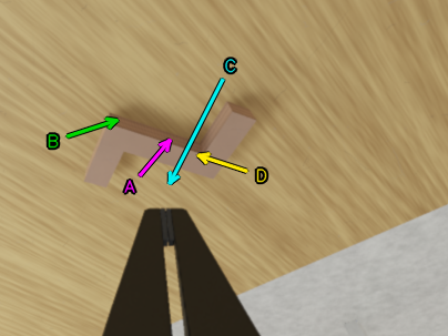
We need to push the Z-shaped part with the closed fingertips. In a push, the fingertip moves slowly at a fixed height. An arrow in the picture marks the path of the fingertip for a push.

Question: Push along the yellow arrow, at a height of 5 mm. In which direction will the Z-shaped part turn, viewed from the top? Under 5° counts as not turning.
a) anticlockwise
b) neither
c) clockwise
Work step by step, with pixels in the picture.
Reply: The push goes from [246, 170] to [199, 155].
In the picture, it goes mostly left.
The center of mass is at [163, 146].
The push's line passes through the center of mass.
Pushing left, through the center of mass, slides it with almost no turn.
Answer: b
